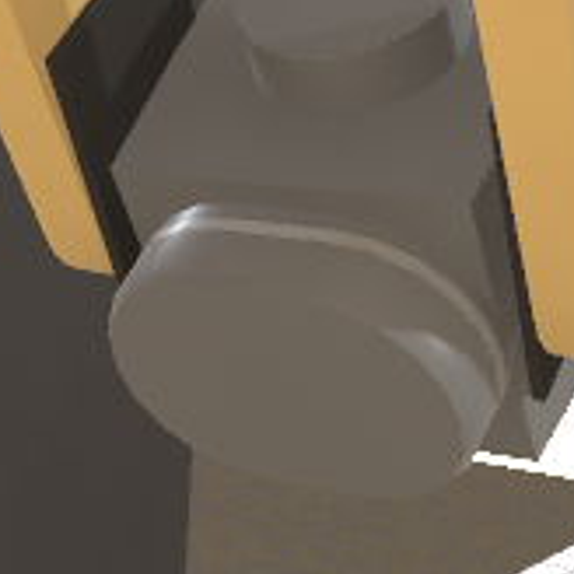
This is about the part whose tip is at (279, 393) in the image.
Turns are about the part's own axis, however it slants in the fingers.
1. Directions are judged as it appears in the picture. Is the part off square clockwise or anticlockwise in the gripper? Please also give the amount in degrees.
Anticlockwise, 4°

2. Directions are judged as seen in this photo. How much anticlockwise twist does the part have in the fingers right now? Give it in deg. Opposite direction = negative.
4

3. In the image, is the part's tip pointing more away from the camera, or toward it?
Toward

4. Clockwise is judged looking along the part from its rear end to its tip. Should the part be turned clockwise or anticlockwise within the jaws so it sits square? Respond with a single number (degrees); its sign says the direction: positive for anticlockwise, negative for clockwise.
4

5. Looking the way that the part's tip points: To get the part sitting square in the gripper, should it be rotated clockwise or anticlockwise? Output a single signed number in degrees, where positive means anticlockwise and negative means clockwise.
4
